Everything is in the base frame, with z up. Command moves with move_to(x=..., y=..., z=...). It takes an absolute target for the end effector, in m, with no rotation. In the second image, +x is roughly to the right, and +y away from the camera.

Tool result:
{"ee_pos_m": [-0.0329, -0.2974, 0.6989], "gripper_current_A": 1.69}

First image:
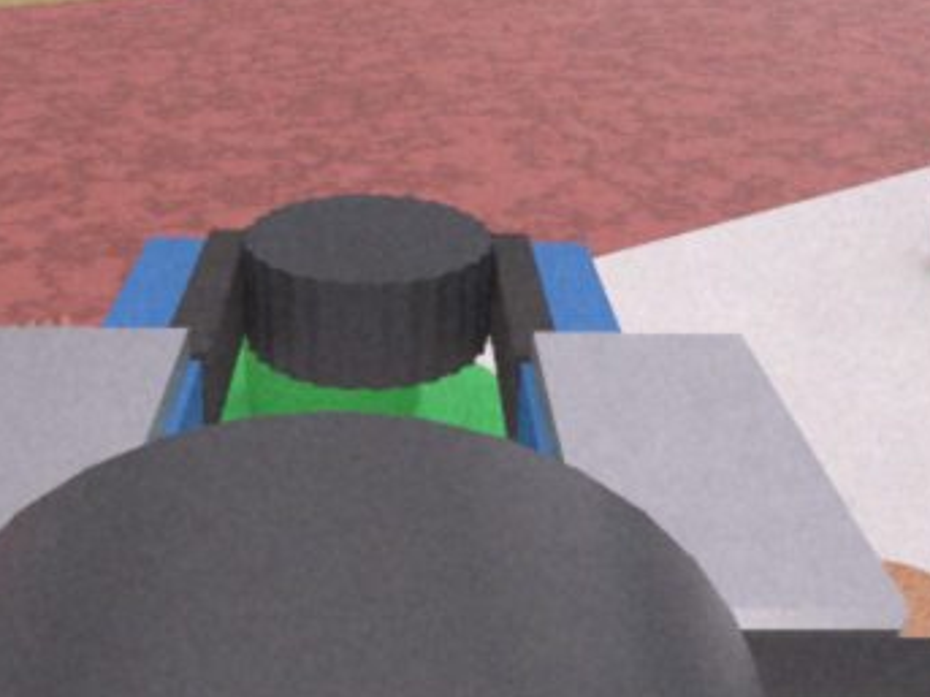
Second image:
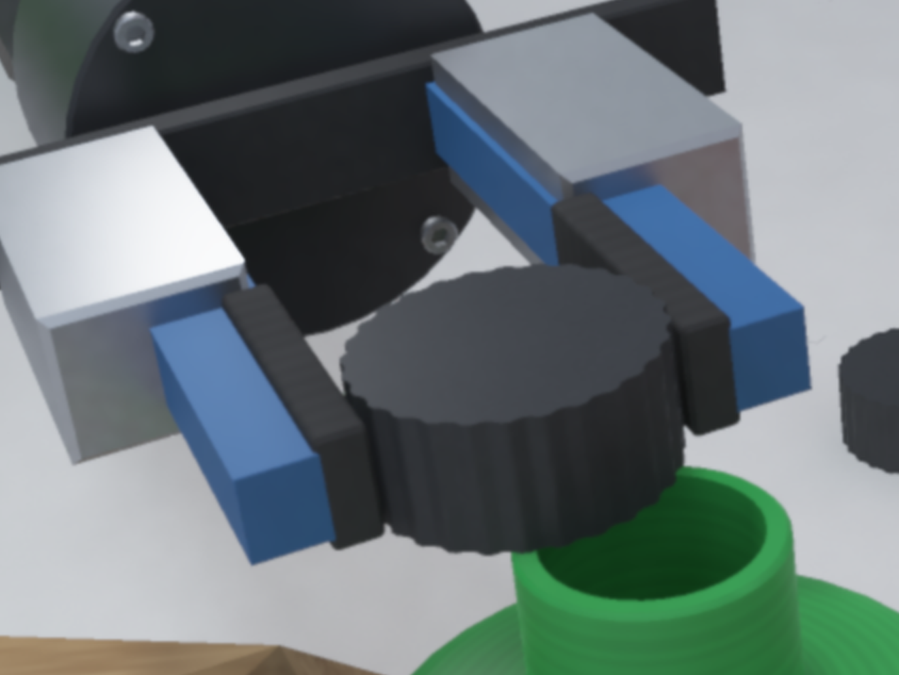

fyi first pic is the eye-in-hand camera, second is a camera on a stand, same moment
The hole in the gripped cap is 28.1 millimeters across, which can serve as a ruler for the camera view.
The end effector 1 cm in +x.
move_to(x=-0.0229, y=-0.2974, z=0.6989)
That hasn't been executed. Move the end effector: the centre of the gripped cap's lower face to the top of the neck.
move_to(x=-0.0219, y=-0.3127, z=0.6984)
